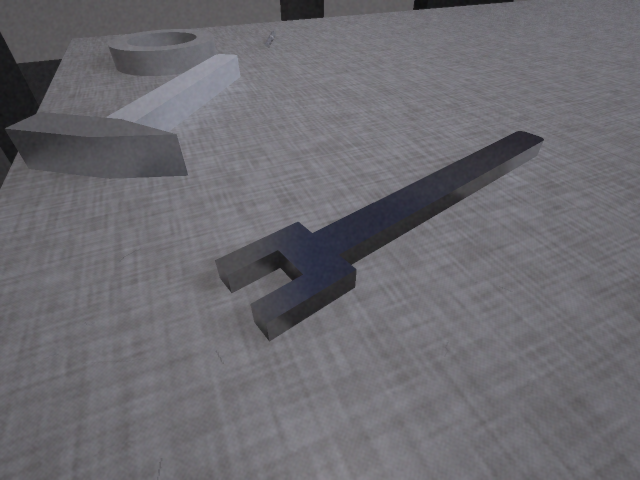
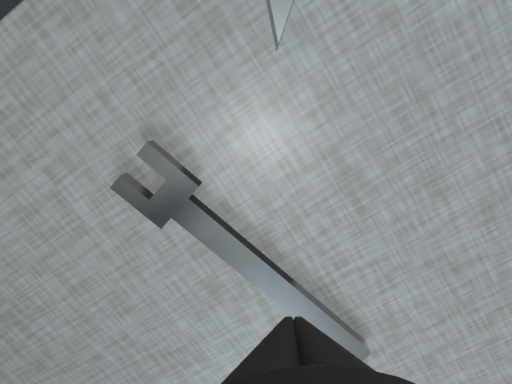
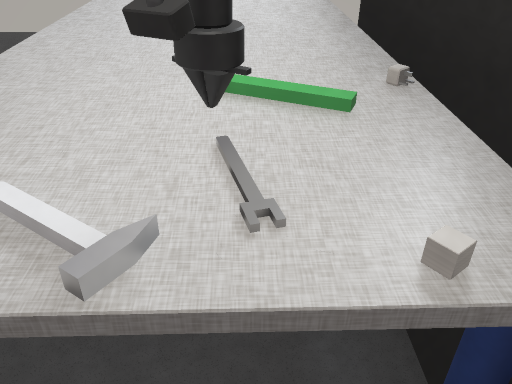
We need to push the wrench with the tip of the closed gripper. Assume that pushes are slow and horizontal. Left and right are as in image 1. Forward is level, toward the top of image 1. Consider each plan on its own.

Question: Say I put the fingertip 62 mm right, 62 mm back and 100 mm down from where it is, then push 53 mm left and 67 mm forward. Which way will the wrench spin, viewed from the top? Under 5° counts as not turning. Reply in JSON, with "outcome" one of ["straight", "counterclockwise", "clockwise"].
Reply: {"outcome": "counterclockwise"}

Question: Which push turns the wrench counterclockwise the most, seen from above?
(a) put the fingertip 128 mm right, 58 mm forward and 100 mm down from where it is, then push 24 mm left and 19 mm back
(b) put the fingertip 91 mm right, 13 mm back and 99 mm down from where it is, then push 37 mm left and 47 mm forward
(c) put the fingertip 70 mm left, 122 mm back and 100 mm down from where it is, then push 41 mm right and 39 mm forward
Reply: (b)

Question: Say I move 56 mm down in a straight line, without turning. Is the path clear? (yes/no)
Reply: yes

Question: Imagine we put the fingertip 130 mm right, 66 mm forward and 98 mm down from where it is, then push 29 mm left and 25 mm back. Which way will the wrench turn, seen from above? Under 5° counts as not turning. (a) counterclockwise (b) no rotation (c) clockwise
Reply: b

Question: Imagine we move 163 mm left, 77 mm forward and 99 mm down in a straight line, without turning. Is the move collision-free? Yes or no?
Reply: No

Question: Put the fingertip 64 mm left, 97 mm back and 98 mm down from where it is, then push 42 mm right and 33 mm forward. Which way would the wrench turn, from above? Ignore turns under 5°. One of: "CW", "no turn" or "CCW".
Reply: no turn

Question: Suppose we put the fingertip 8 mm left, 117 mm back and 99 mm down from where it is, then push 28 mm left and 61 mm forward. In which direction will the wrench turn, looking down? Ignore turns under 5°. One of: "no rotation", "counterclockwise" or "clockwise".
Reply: clockwise

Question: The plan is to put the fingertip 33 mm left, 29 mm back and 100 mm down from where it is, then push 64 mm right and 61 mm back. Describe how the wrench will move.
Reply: It slides, and turns counterclockwise by about 35° (seen from above).

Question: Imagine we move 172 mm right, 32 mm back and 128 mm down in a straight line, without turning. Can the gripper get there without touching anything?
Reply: No

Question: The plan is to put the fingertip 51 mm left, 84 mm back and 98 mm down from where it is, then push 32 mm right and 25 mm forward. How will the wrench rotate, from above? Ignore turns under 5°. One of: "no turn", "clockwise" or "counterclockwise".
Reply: no turn

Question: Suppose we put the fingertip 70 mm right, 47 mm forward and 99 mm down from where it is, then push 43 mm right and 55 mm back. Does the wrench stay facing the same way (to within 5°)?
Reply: No

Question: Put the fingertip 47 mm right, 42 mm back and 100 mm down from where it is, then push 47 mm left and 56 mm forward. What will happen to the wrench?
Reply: It slides, and turns counterclockwise by about 35° (seen from above).

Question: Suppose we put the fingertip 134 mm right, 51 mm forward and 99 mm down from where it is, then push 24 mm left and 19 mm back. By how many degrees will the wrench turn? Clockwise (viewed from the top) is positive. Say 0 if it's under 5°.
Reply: 0
